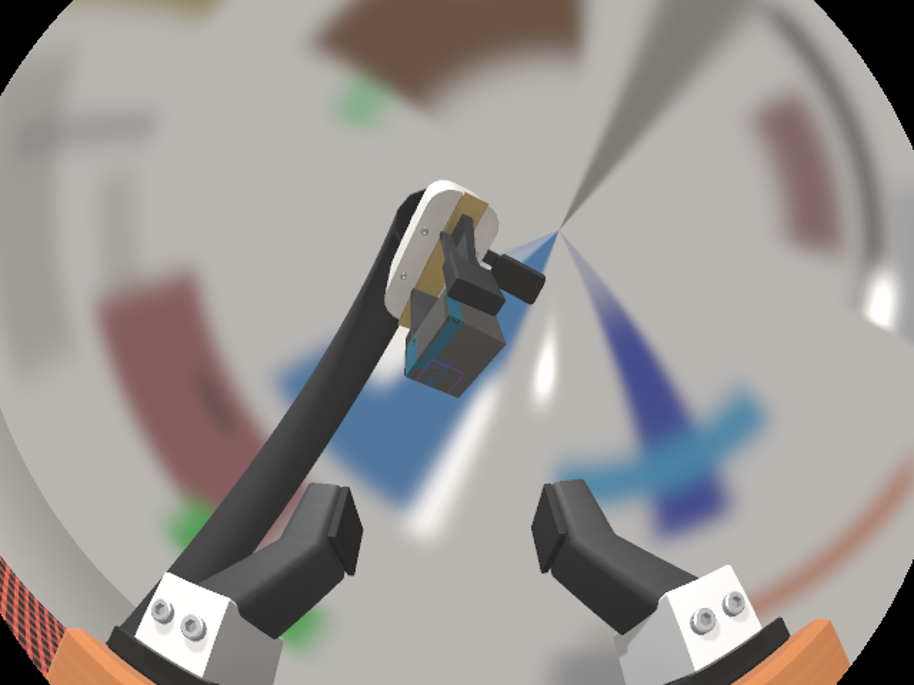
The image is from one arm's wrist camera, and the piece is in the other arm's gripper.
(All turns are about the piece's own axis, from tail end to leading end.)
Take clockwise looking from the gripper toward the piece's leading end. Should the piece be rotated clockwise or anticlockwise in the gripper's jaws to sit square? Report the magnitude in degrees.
Clockwise, 5.2°
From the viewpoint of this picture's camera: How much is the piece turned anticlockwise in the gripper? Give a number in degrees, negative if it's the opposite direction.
-5.2
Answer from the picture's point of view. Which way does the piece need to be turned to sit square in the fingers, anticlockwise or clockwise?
Anticlockwise
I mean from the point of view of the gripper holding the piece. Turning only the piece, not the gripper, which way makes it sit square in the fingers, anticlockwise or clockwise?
Clockwise
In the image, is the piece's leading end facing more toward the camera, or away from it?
Toward
